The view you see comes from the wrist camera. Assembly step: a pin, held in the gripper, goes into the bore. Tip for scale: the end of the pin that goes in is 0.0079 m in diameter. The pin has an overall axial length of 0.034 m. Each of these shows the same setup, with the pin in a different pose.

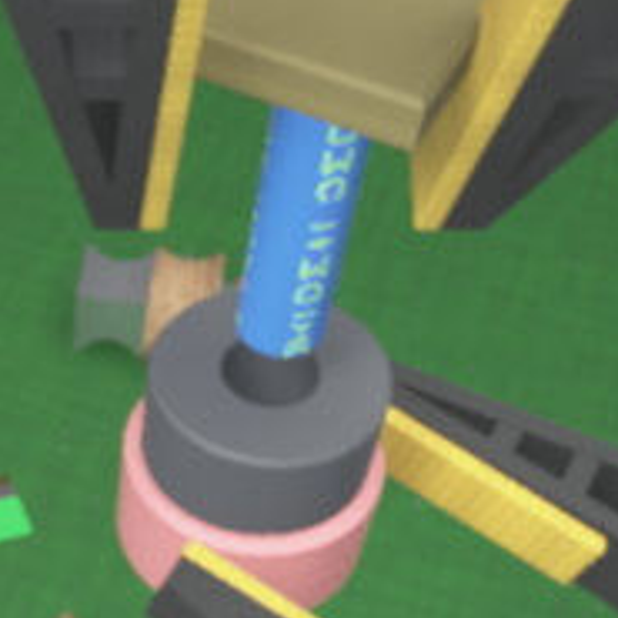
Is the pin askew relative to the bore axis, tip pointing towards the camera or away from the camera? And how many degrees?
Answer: 0°
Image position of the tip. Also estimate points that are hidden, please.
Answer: x=279, y=329
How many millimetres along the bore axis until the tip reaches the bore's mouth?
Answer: 5.6 mm

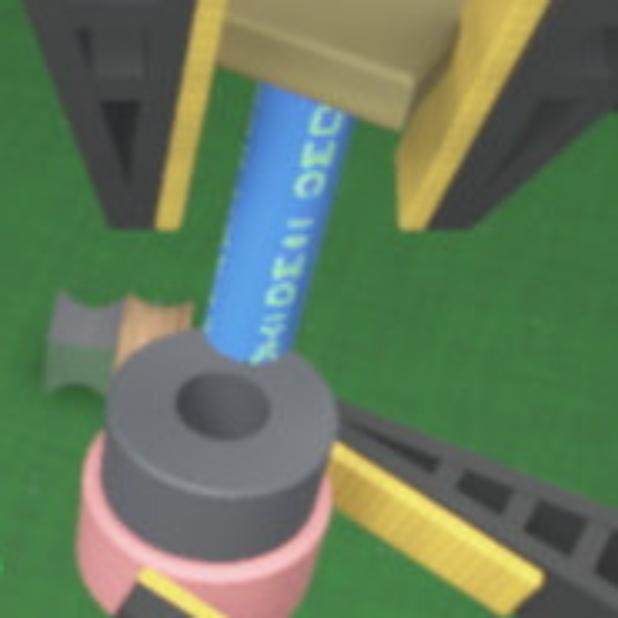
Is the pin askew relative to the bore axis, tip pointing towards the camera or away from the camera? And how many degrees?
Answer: towards, 3°
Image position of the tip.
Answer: x=248, y=337
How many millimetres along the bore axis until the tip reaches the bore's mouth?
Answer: 12.6 mm

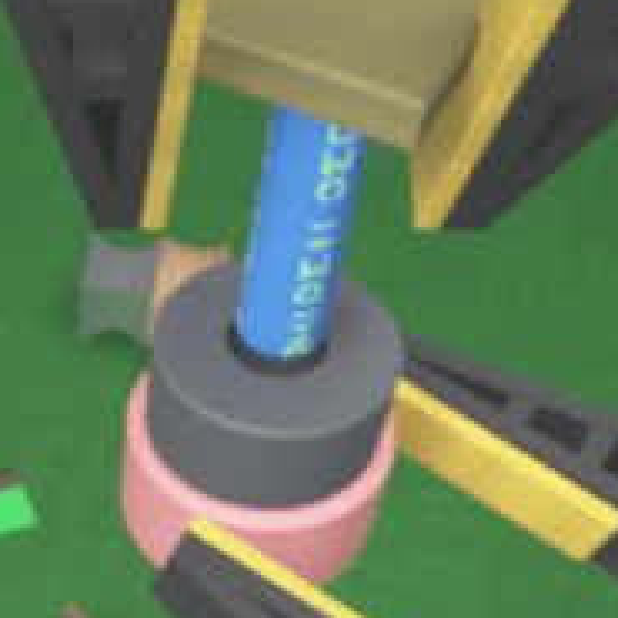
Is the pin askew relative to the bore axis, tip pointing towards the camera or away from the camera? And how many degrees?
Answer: 0°
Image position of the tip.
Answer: x=279, y=329
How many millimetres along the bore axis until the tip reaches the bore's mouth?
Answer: 1.3 mm

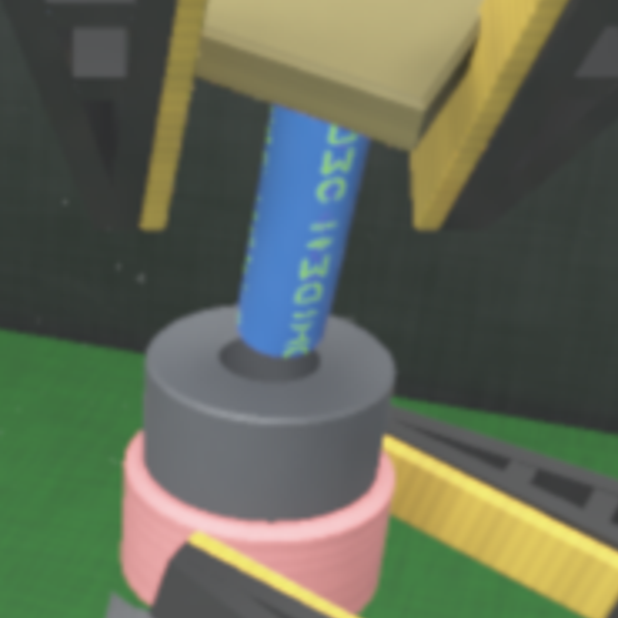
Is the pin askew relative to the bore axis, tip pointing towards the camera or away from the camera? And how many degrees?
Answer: away, 18°
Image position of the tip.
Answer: x=279, y=329
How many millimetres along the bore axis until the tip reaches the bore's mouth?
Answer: 3.7 mm

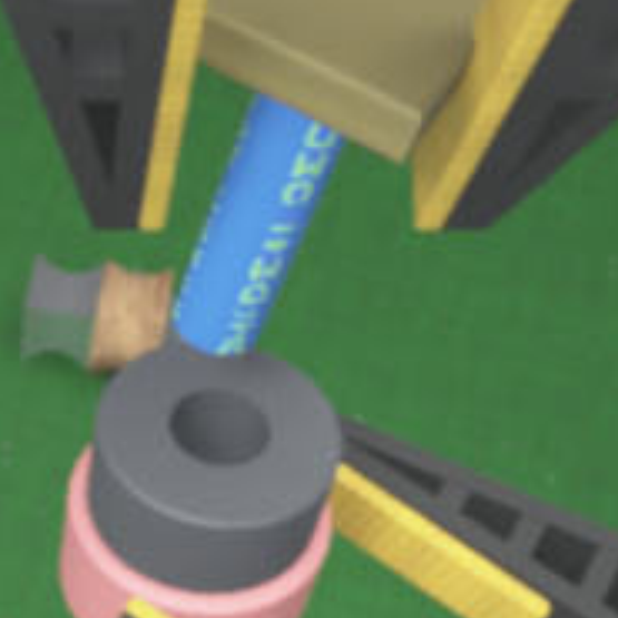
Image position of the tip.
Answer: x=214, y=326
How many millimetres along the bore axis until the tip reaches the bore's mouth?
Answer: 6.8 mm

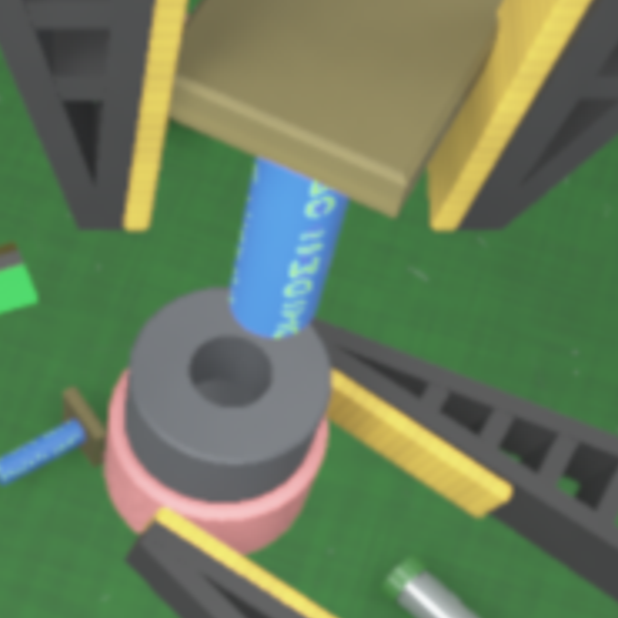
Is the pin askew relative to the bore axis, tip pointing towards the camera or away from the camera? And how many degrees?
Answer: 0°
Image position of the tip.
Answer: x=272, y=303
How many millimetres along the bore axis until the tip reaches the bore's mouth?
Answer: 28.6 mm

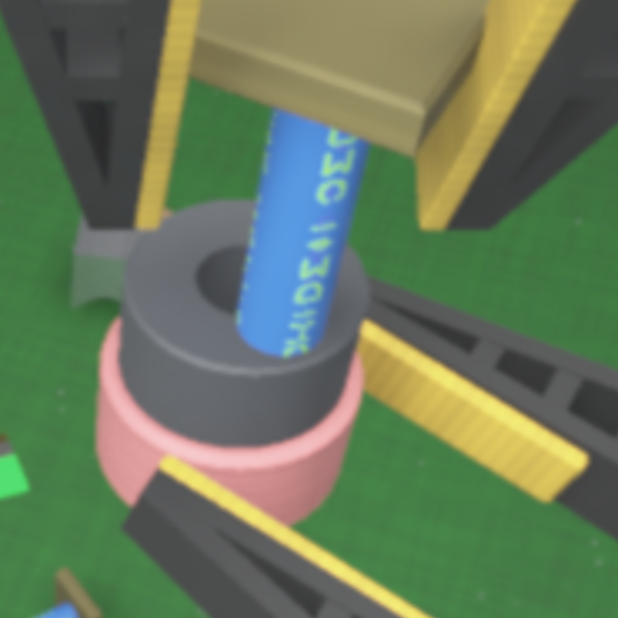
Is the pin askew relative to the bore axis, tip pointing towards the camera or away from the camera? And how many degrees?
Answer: 0°
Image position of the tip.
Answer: x=279, y=327
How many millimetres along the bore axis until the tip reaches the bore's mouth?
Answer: 0.1 mm

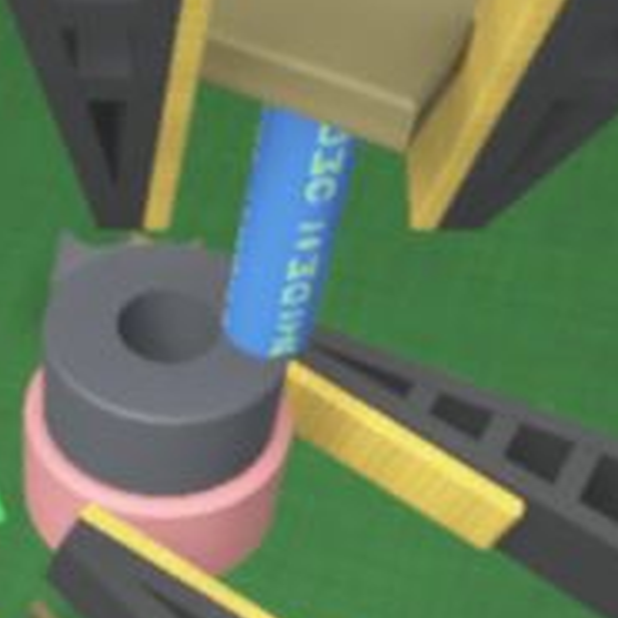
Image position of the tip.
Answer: x=266, y=328
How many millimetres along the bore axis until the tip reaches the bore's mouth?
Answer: 0.2 mm
